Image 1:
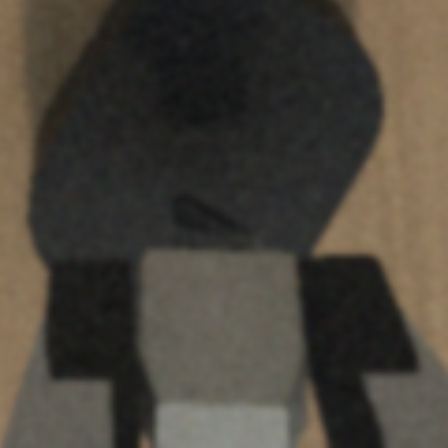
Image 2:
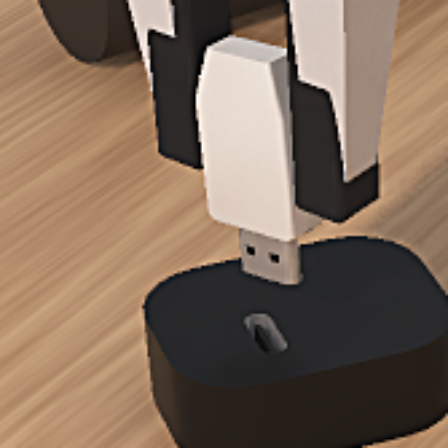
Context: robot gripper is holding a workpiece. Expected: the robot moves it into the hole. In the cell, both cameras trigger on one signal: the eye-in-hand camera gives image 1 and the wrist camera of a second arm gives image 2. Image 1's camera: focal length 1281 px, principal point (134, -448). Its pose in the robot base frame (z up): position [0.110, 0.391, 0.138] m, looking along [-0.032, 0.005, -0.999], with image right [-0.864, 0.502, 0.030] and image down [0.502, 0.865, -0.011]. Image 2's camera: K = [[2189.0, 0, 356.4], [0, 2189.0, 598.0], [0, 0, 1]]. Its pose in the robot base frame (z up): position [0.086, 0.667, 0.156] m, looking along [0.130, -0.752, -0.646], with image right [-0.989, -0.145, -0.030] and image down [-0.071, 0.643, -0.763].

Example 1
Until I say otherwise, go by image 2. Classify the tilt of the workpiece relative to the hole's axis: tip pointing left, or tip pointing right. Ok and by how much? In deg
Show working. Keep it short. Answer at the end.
Tip at (272, 275)
20 mm back along its center line: (255, 115)
If it were straight, that would be at (262, 121)
The difference has a component of 6.1 px left
At about 8.95 px/mm, that's 6.1 / 8.95 = 0.7 mm
Its back end leans asin(0.7 / 20) = 2° that way, so its tip points right
Final answer: Right, 2°
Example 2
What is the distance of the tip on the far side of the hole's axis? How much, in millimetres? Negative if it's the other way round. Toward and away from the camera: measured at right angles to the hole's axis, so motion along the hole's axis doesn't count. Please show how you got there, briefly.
Image 2: tip at (272, 275), hole at (265, 333)
Image 1: tip at (217, 245), hole at (210, 225)
Let g be the gap along the axis, d the offset away from image 2's camera, and s the offset to the right in image 2
s ≈ 1.2 mm
In image 2 it looks 6.6 mm out along the axis: 0.84 g + 0.55 d = 6.6
In image 1 it looks 1.7 mm out along the axis: 0.46 g - 0.75 d - 0.48 s = 1.7
Solving: g = 7.0 mm, d = 1.3 mm
Final answer: 1.3
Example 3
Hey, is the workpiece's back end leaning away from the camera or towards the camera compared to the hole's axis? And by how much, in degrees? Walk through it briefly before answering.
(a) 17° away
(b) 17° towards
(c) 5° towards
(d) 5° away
Tip at (272, 275)
20 mm back along its center line: (255, 115)
If it were straight, that would be at (262, 121)
The difference has a component of 7.3 px away from the camera
At about 4.27 px/mm, that's 7.3 / 4.27 = 1.7 mm
Its back end leans asin(1.7 / 20) = 5° that way, so its tip points towards the camera
Final answer: d
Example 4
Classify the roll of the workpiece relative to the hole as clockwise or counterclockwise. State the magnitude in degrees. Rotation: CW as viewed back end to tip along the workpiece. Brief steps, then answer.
Across its tip, its midline runs from (245, 267) to (298, 284)
Matched to the hole, that would run from (261, 261) to (283, 290)
So it's rolled about 32° counterclockwise
Final answer: Counterclockwise, 32°
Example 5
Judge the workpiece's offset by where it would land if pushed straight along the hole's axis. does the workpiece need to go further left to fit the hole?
yes
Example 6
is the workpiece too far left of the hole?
no
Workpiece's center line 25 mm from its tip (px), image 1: (221, 412)
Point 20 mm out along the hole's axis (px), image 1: (232, 350)
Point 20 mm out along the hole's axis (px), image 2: (255, 184)
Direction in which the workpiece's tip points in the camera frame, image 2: [0.07, 0.81, 0.58]
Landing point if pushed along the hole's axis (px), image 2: (275, 326)
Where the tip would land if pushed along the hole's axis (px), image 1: (210, 207)
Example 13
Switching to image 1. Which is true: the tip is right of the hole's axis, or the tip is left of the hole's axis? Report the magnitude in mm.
Right, 0.3 mm
